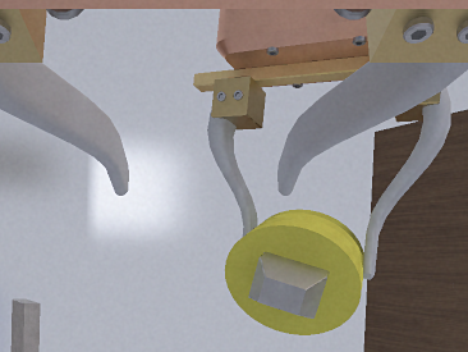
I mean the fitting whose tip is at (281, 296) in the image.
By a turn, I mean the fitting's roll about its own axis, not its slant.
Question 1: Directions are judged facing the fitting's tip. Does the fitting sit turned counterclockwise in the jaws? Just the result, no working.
No
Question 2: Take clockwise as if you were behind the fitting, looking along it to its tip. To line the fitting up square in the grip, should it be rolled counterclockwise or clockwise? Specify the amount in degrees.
Clockwise, 16 deg
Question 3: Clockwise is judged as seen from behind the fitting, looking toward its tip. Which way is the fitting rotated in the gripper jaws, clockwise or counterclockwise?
Counterclockwise
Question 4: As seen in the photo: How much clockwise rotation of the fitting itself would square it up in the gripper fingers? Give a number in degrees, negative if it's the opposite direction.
-16
